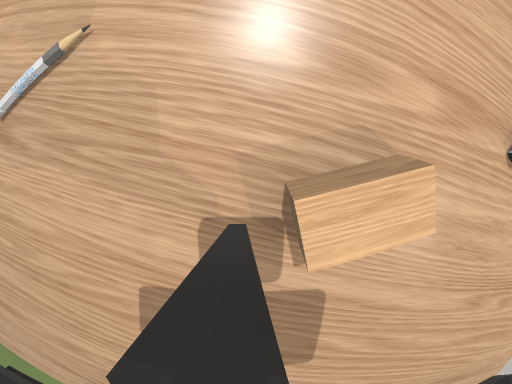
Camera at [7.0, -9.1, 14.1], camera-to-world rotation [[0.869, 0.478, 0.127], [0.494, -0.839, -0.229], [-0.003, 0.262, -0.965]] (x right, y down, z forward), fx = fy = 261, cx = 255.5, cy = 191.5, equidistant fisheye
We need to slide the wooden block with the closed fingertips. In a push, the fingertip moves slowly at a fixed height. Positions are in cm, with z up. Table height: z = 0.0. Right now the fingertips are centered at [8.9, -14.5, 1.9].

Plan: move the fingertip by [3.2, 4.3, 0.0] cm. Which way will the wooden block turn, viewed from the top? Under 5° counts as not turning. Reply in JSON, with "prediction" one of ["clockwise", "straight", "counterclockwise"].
{"prediction": "clockwise"}

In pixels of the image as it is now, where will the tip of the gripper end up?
[335, 194]

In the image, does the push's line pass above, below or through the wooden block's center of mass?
Above it

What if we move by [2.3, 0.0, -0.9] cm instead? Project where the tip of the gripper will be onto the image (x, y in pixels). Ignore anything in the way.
[275, 247]

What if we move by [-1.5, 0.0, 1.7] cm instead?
[205, 235]

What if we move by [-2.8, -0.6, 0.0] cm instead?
[184, 218]
